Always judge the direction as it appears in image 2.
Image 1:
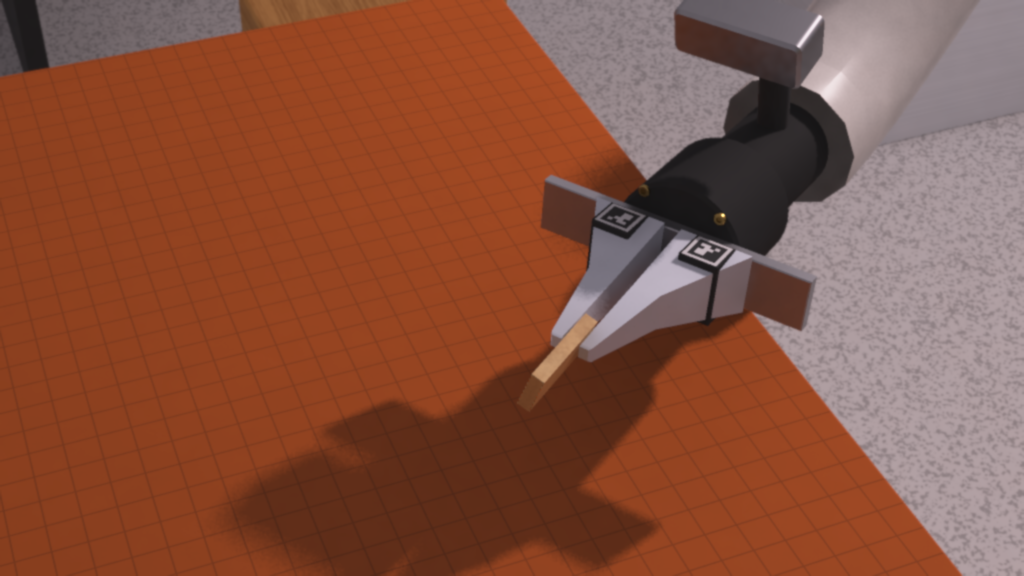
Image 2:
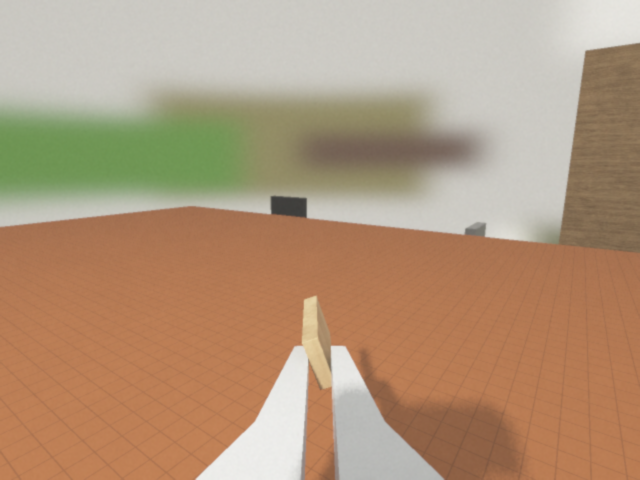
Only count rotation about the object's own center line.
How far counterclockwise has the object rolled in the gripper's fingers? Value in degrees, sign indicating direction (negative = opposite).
19
